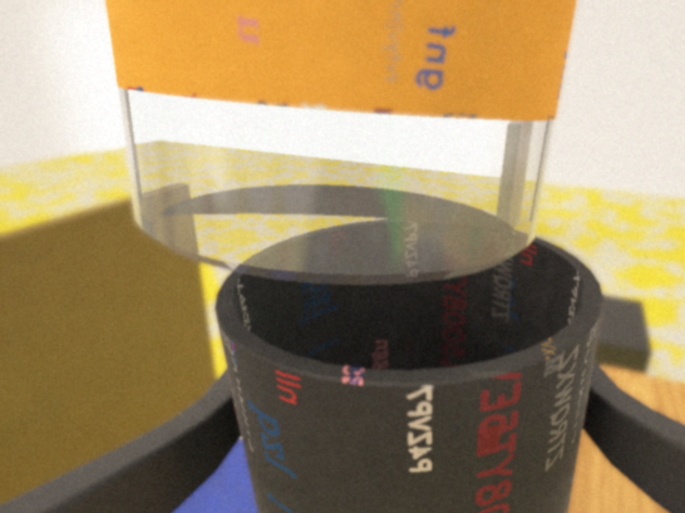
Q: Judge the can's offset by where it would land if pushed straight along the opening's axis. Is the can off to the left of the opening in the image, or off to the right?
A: It's off to the left.
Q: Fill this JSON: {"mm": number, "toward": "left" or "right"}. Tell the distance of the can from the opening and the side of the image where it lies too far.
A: {"mm": 11.0, "toward": "left"}
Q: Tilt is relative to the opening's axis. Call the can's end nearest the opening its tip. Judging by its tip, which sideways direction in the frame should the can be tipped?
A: Right
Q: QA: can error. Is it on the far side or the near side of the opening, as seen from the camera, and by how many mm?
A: Near side, 6.6 mm
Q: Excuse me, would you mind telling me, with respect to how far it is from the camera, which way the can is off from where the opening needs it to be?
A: Too near the camera
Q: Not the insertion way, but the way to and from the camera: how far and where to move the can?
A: 6.6 mm farther from the camera
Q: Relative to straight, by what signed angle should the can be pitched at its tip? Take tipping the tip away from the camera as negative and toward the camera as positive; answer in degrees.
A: -2.7°
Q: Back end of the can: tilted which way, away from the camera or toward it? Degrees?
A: Away from the camera, 2.7°
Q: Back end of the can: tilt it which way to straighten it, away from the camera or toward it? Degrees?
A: Toward the camera, 2.7°
